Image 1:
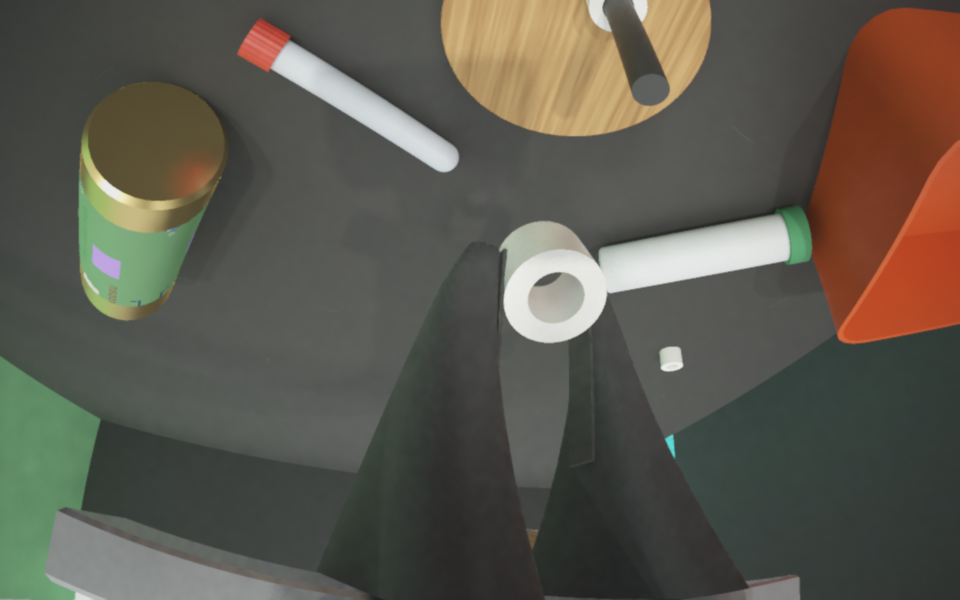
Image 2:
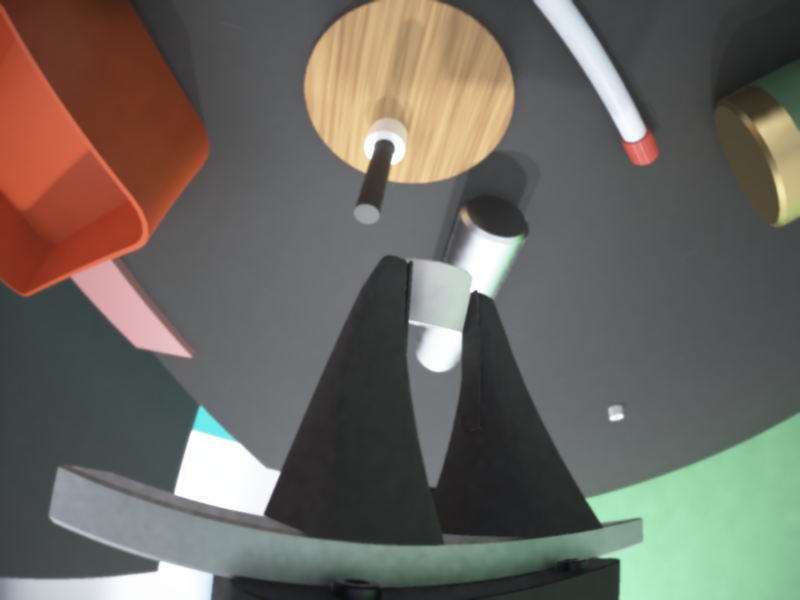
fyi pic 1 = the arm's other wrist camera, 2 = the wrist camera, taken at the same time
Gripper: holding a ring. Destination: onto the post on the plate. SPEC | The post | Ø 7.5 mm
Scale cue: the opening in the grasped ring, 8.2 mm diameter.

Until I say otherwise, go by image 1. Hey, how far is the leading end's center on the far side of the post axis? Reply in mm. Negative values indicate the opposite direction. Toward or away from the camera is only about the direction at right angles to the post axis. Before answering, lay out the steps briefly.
Image 1: leading end at [540, 263], post at [650, 90]
Image 2: leading end at [438, 269], post at [366, 214]
Let g be the gap along the axis, d the offset away from image 1's camera, and s the offset to the right in image 1
s ≈ -23.7 mm
In image 1 it looks 20.3 mm out along the axis: 0.59 g + 0.78 d + 0.17 s = 20.3
In image 2 it looks 6.9 mm out along the axis: 0.66 g - 0.64 d + 0.38 s = 6.9
Solving: g = 31.4 mm, d = 7.5 mm
Final answer: 7.5
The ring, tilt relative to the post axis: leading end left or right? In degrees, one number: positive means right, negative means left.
-16
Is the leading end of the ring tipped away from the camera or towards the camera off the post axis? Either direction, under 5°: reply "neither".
away
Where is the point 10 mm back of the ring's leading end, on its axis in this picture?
[554, 293]
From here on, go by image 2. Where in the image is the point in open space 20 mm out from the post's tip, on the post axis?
[353, 265]
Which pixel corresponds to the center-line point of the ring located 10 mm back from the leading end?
[427, 317]
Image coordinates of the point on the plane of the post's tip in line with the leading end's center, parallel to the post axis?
[442, 180]
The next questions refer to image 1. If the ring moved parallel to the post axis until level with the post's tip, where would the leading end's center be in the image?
[536, 137]
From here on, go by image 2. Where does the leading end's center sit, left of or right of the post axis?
right
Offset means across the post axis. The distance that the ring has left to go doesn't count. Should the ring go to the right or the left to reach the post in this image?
The left
